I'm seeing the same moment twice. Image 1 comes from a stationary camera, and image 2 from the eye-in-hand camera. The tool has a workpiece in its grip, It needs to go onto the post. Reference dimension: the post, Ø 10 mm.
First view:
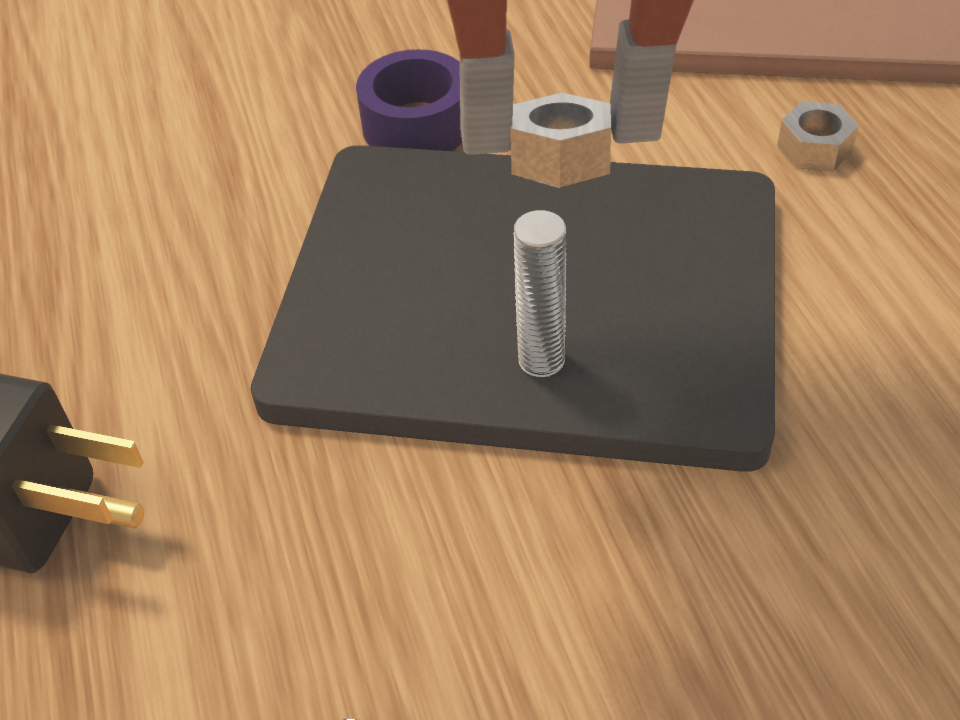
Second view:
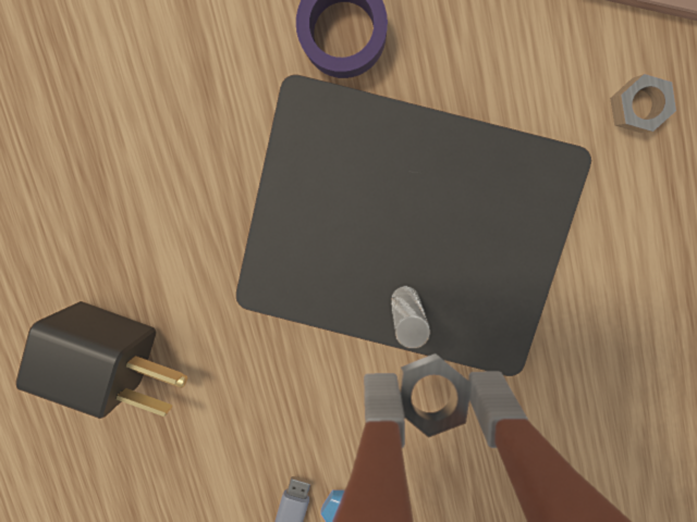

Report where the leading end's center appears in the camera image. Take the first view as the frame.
[561, 163]
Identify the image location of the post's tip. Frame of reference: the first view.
[539, 226]
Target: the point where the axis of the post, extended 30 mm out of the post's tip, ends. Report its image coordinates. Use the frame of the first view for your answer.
[538, 93]
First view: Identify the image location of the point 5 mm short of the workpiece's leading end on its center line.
[561, 135]
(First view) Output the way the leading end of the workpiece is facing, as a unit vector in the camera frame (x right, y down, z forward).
[0.04, 0.81, 0.58]
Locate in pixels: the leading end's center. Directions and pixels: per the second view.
[429, 390]
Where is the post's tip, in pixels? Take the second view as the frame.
[412, 332]
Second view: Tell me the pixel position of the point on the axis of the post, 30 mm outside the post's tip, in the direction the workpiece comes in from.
[422, 373]
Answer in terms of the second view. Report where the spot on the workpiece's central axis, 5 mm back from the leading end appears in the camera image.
[432, 394]
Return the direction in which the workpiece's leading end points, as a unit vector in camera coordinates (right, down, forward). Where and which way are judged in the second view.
[0.02, 0.06, 1.00]
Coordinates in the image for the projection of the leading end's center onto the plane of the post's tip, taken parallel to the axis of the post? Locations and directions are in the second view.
[422, 359]
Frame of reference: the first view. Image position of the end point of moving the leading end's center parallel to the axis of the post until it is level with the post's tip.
[560, 255]
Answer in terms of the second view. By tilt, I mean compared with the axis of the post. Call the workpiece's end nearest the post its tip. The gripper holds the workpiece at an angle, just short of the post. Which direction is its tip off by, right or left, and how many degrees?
Left, 5 degrees
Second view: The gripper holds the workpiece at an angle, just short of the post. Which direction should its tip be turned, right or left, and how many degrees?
Right, 5 degrees
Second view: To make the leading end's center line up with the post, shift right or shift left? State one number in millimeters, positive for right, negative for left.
-0.8
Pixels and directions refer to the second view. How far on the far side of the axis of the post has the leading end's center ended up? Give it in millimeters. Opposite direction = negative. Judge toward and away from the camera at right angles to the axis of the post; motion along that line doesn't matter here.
8.5
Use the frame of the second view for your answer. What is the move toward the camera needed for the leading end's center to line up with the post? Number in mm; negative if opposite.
8.5
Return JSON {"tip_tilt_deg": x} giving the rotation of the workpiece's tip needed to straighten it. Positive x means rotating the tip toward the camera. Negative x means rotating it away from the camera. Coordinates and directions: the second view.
{"tip_tilt_deg": 13}
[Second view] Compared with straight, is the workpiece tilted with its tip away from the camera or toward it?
It's tilted with its tip away from the camera.
